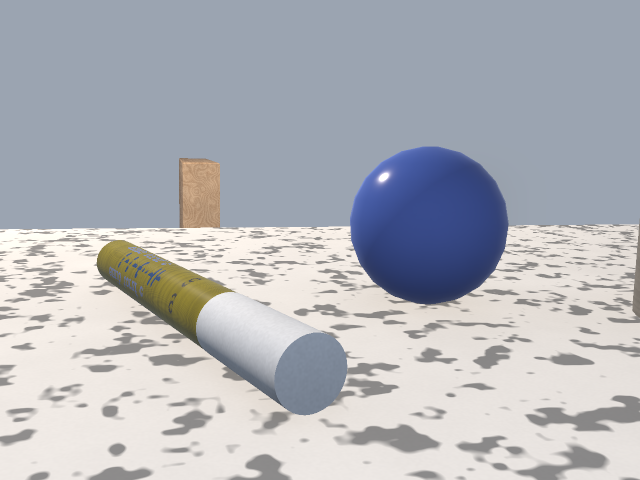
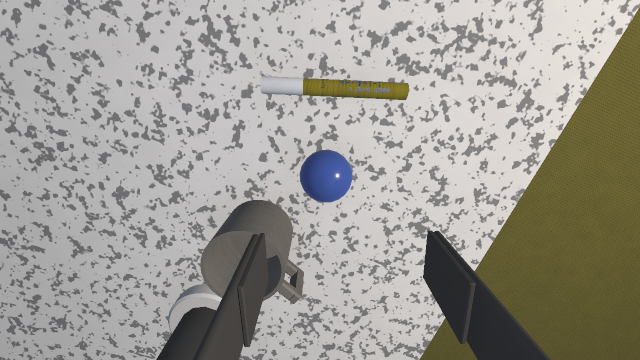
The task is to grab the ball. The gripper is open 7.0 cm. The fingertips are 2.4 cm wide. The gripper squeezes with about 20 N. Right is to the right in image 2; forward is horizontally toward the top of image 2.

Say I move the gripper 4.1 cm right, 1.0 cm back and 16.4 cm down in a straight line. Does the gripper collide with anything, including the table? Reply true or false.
true
